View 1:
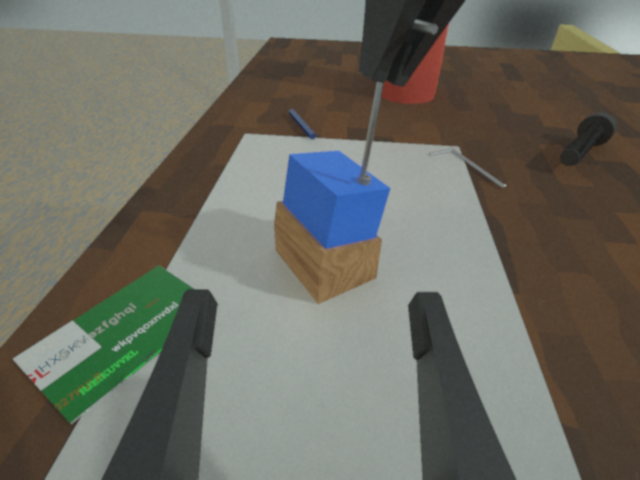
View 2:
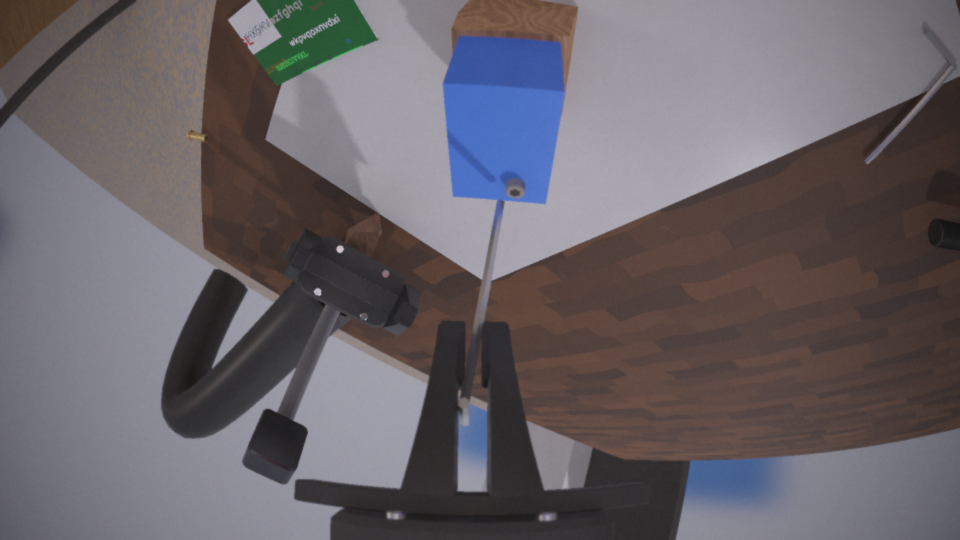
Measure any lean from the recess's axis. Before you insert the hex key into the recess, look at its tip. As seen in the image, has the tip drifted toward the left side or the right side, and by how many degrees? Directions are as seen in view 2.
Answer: The right side, 3 degrees
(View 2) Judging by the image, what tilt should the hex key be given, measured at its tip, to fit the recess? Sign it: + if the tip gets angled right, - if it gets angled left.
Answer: -3°
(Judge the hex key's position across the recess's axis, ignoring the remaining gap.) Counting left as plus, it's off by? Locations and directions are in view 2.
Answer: 4.6 mm
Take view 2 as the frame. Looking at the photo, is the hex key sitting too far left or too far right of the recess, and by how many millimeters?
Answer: Too far left, 4.6 mm
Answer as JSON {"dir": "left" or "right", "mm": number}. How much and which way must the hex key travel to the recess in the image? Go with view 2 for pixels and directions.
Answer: {"dir": "right", "mm": 4.6}
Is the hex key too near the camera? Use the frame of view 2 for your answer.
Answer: No
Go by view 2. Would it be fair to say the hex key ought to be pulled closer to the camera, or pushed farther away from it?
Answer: pulled
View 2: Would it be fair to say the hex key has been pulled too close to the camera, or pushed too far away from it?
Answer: pushed
